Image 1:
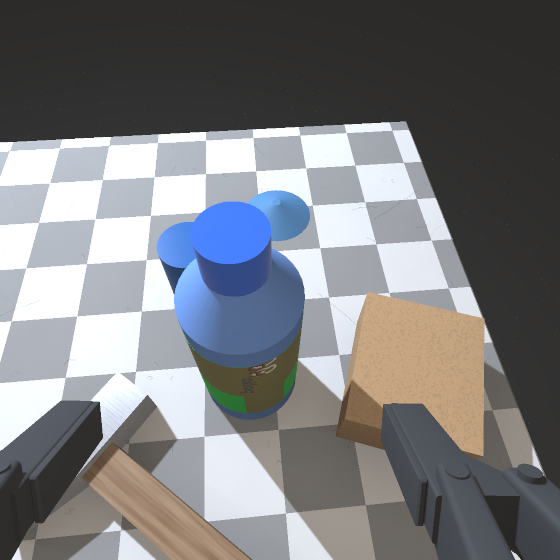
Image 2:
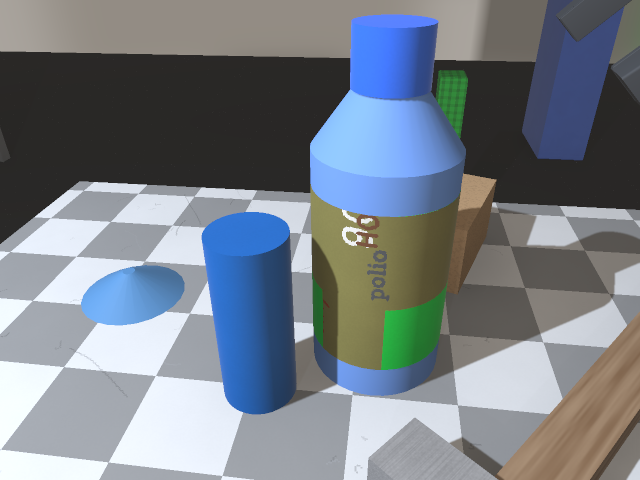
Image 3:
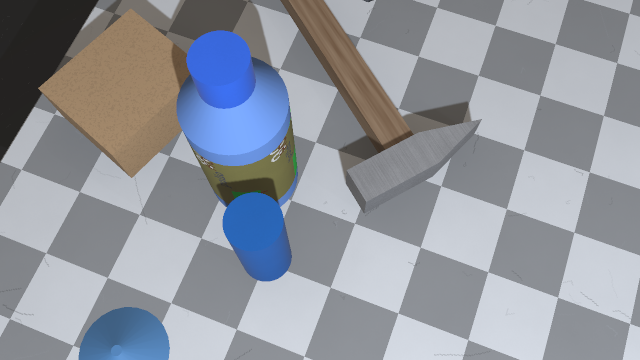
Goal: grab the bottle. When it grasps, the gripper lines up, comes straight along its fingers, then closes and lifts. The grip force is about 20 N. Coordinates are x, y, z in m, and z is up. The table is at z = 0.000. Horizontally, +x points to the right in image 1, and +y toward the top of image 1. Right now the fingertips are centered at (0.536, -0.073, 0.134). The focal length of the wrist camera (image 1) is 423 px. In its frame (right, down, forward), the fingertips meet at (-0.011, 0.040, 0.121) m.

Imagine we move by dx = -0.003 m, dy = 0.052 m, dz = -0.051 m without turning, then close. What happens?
It's held firmly, and lifts cleanly.

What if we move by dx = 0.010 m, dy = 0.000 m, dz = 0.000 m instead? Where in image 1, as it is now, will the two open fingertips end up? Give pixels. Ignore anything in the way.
(137, 419) and (416, 421)

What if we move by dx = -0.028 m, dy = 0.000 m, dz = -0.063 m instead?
(88, 459) and (282, 460)

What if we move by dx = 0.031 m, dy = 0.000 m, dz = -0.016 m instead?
(216, 432) and (467, 434)
